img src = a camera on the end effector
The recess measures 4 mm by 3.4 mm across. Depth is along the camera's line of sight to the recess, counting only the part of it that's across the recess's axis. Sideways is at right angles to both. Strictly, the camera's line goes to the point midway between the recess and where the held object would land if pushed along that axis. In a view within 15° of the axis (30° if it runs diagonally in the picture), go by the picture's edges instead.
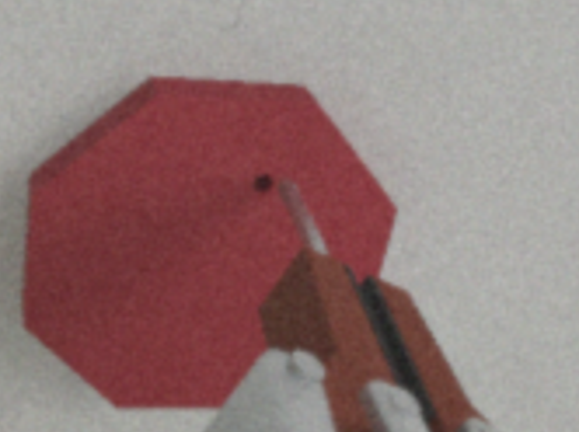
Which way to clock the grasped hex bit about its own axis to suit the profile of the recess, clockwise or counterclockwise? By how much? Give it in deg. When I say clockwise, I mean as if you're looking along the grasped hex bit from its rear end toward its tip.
Unclear from this view: somewhere between 16.0 degrees clockwise and 34.0 degrees counterclockwise. I'd look again from closer, or from another side.
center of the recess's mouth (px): [262, 184]
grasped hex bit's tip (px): [285, 186]
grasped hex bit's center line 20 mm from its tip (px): [312, 241]
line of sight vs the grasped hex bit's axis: 31.0 degrees
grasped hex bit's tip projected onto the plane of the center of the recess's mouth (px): [282, 179]
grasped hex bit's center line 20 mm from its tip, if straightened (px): [316, 243]
